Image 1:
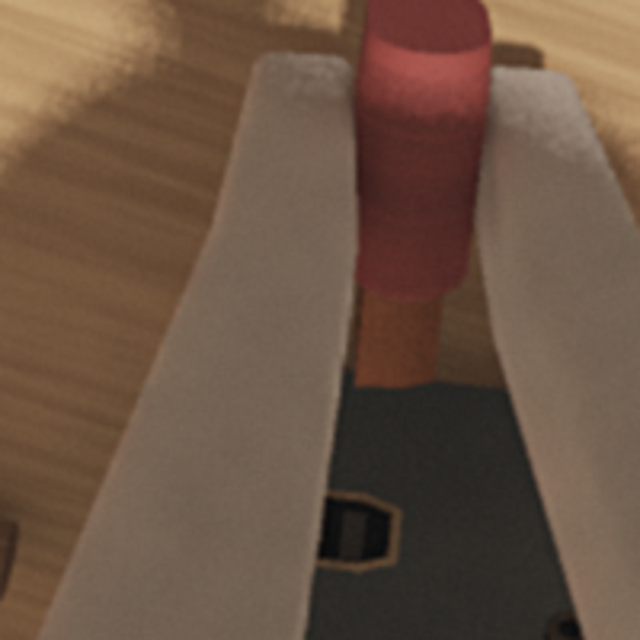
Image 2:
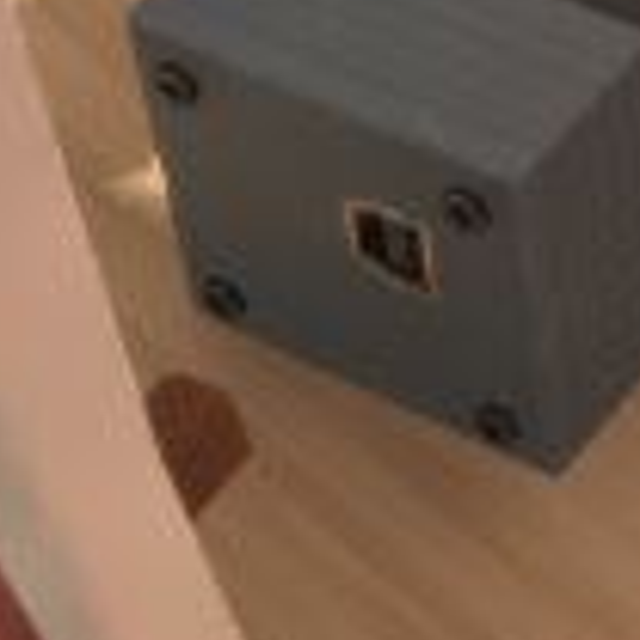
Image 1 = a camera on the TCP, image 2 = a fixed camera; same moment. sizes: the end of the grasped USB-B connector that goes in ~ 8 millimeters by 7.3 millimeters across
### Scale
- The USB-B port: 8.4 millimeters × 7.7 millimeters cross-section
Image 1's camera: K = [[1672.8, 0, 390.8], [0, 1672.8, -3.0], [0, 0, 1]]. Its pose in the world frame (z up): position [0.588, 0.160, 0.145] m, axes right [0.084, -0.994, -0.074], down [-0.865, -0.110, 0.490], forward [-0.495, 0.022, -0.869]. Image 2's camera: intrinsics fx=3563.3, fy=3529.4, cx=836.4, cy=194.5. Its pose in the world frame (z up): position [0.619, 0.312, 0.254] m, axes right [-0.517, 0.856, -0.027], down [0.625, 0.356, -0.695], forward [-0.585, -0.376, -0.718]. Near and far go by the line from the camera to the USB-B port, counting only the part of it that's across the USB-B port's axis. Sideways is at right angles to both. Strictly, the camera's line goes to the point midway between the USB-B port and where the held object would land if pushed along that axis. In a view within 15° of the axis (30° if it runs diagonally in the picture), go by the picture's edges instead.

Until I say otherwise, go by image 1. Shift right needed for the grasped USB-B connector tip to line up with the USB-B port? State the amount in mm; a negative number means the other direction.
-2.1
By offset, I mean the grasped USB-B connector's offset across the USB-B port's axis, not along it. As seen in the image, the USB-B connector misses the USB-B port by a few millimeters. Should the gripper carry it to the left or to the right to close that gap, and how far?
To the left, 2.1 mm
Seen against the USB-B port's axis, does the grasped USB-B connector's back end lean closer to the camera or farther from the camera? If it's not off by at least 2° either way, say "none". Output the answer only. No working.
Farther
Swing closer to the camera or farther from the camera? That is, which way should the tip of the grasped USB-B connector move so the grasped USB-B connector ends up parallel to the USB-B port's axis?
Farther
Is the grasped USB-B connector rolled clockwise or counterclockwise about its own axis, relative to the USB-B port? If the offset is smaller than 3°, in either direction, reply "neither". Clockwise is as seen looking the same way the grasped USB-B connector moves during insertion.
Counterclockwise
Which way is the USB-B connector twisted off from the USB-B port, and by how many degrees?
Counterclockwise, 6°
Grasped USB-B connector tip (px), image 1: [393, 361]
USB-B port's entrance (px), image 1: [353, 531]
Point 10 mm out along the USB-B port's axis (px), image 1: [360, 458]
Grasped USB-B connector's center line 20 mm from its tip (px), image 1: [412, 179]
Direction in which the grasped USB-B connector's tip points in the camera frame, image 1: [-0.08, 0.90, 0.43]
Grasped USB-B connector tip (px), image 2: [209, 406]
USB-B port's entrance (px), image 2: [390, 246]
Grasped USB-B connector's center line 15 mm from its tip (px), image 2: [99, 534]
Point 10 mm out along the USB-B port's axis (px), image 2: [322, 318]
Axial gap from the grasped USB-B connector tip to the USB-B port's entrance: 23.0 mm
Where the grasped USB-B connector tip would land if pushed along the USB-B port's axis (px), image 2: [370, 236]
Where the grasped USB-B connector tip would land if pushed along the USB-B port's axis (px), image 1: [374, 534]
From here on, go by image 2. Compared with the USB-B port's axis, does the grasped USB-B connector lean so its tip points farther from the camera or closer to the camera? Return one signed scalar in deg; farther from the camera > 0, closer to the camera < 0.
-4
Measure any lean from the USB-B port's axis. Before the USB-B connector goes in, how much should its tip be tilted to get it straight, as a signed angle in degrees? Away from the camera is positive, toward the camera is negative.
+4°
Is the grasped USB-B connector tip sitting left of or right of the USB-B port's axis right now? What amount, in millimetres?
1.9 mm left
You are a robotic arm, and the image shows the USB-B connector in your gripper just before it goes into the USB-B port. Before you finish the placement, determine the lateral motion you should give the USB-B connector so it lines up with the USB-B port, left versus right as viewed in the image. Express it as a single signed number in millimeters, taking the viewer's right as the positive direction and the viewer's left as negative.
+1.9 mm
